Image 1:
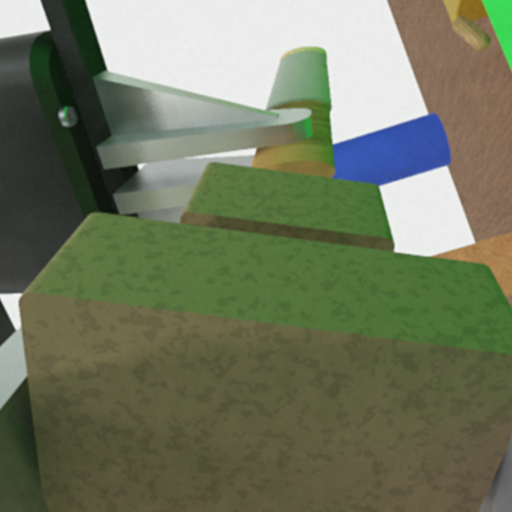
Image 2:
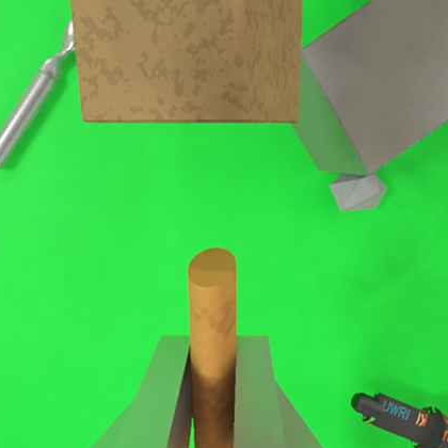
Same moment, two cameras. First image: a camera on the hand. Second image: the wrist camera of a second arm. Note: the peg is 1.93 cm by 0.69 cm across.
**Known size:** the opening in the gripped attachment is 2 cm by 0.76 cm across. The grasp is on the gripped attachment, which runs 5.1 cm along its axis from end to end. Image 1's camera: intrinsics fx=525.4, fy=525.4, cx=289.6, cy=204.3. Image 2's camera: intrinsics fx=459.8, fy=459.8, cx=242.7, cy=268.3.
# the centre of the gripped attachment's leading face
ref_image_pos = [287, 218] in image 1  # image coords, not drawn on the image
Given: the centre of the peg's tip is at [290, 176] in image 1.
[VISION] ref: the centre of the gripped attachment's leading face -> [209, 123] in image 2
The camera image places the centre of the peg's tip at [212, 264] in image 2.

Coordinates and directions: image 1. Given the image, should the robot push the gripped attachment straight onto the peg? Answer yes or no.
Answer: No. Twist the gripped attachment 17° counterclockwise, as seen from its rear end. Then guide it straight on.

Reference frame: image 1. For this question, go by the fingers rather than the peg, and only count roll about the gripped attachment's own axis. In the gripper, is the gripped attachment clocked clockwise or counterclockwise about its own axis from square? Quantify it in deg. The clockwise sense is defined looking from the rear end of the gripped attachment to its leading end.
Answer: 8° clockwise

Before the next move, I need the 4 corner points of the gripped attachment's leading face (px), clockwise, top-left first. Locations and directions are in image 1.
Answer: [206, 160], [381, 183], [361, 271], [200, 250]

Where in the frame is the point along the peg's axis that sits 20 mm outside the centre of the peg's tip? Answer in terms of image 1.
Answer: [286, 220]

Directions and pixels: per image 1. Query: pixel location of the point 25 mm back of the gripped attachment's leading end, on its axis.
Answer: [279, 302]

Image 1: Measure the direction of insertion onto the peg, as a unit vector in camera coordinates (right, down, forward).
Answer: [0.04, -0.44, 0.90]

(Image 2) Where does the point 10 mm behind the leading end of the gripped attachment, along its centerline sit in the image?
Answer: [208, 38]

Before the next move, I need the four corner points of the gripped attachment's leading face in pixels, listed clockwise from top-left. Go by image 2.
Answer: [76, 122], [242, 122], [300, 123], [190, 123]

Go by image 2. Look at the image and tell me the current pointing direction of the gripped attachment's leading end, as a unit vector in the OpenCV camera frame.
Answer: [0.00, 0.95, 0.30]

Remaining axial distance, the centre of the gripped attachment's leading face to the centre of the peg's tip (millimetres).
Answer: 19.4 mm

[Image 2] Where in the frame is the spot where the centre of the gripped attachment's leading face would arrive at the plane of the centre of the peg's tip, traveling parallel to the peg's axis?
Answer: [212, 264]

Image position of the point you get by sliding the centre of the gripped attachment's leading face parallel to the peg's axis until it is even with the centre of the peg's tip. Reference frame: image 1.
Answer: [291, 176]
